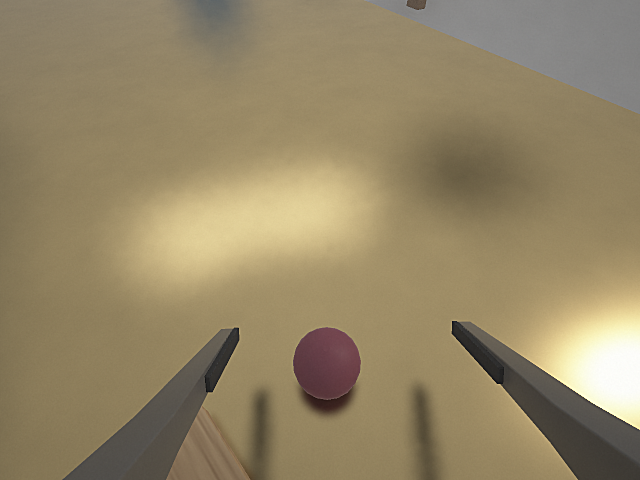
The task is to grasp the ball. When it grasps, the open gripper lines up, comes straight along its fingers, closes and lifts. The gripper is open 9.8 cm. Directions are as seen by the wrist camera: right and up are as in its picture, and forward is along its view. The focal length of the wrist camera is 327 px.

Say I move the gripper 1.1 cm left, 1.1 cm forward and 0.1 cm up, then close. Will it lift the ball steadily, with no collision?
No

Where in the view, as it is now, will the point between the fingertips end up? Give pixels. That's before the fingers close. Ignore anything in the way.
(321, 323)

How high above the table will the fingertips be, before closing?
3.6 cm

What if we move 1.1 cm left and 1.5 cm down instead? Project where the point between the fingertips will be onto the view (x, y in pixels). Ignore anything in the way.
(320, 362)

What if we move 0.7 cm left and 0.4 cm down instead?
(330, 339)

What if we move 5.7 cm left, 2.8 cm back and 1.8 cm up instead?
(200, 302)
